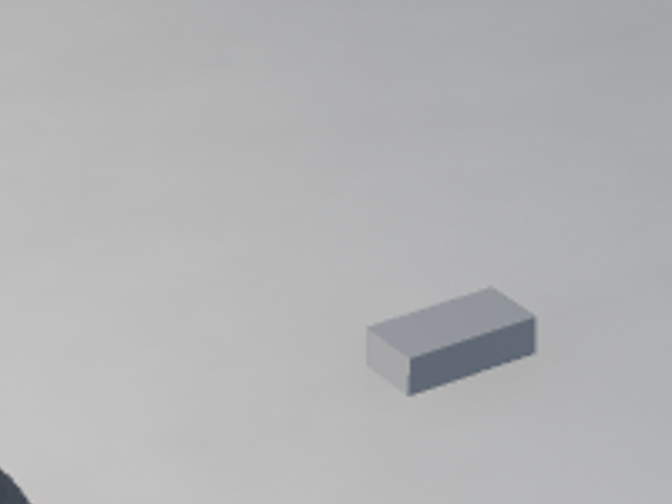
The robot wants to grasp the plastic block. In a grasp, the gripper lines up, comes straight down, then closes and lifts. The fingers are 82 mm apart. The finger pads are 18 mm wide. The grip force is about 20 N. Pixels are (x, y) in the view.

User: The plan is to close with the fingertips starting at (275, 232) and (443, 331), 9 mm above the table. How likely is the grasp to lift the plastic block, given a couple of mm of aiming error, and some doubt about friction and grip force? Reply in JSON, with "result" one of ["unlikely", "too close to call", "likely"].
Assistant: {"result": "unlikely"}
